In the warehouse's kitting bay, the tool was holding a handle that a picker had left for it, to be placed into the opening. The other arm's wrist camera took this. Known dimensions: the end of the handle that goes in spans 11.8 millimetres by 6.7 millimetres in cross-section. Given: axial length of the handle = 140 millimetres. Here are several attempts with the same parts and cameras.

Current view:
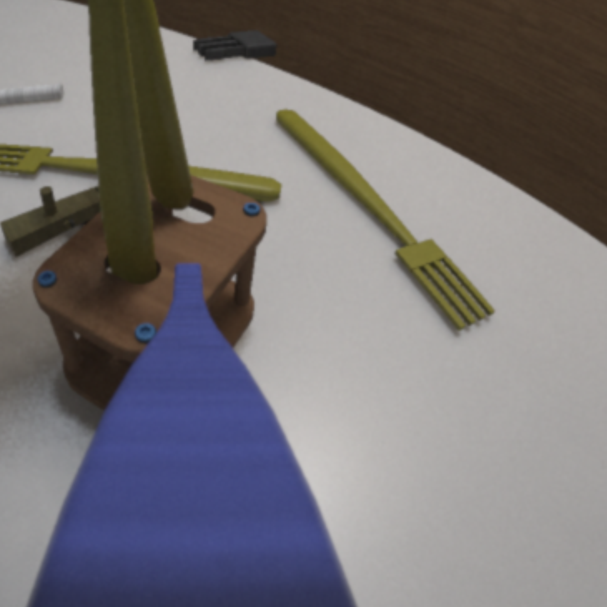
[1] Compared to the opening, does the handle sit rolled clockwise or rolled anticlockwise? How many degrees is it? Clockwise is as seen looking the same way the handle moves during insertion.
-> 0°
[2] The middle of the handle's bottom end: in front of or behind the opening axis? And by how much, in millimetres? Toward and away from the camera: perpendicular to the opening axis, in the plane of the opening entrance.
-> 0.6 mm behind
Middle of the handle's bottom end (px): [175, 204]

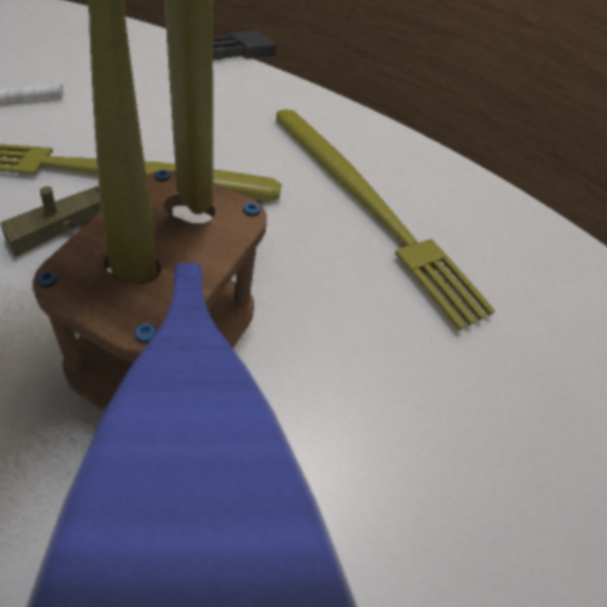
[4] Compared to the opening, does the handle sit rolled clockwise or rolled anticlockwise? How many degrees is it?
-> 28° clockwise
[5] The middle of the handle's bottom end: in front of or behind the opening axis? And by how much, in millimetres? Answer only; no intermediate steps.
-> 0.7 mm in front
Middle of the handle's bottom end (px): [195, 205]

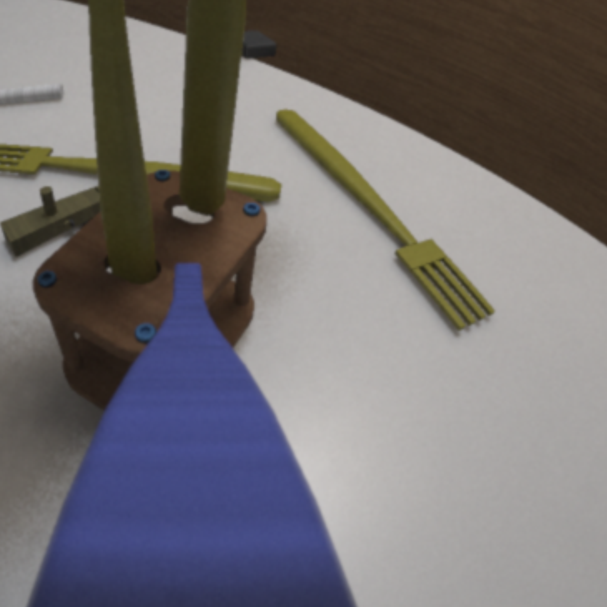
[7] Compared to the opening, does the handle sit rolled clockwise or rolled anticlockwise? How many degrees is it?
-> 11° anticlockwise
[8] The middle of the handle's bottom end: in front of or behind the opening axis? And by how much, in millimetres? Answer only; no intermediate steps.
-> 0.8 mm in front
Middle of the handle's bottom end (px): [200, 209]

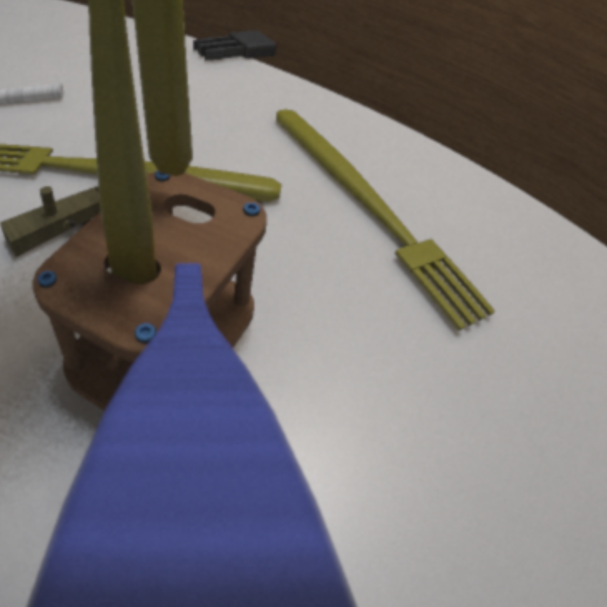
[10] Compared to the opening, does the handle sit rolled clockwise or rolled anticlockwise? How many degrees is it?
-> 1° anticlockwise
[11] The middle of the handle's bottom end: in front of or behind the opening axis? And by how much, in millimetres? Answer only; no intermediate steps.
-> 3.3 mm behind
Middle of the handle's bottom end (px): [171, 171]

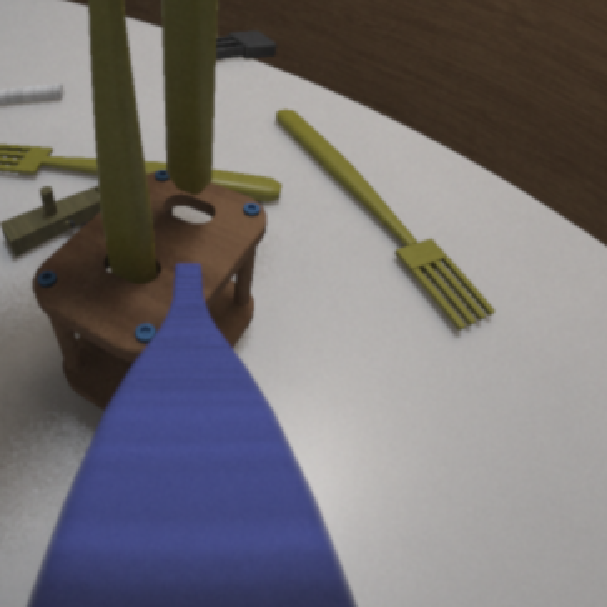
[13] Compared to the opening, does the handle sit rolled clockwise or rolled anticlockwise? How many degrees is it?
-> 0°
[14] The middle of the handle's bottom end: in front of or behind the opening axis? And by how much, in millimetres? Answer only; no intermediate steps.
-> 0.0 mm
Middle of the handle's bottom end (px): [189, 187]

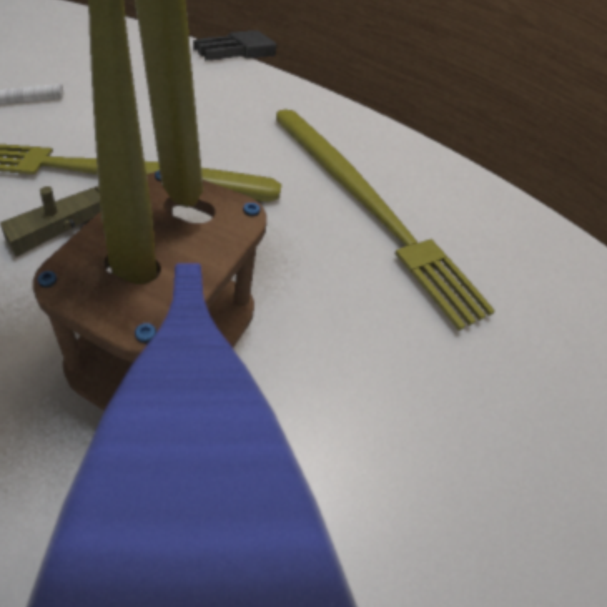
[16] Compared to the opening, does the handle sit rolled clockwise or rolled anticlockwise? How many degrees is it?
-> 16° clockwise
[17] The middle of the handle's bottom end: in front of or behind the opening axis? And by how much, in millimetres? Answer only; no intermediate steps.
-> 3.9 mm in front
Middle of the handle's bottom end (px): [184, 200]

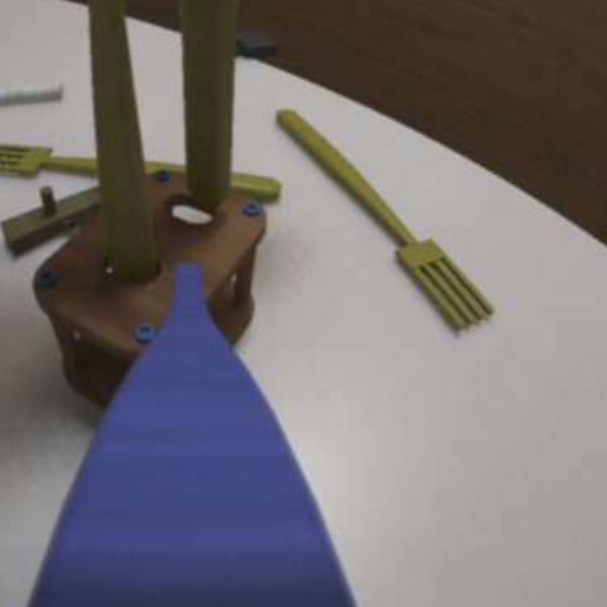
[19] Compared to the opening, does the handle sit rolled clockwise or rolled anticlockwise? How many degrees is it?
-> 3° clockwise
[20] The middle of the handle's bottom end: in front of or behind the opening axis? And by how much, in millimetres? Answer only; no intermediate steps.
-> 0.8 mm in front
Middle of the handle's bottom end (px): [208, 201]

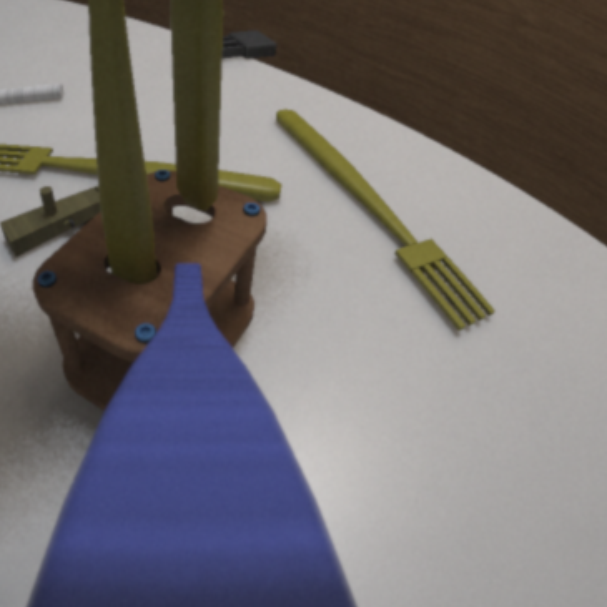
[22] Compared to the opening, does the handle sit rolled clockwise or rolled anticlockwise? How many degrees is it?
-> 14° clockwise
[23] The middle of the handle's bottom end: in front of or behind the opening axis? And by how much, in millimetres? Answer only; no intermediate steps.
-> 0.4 mm in front
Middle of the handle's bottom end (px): [197, 203]
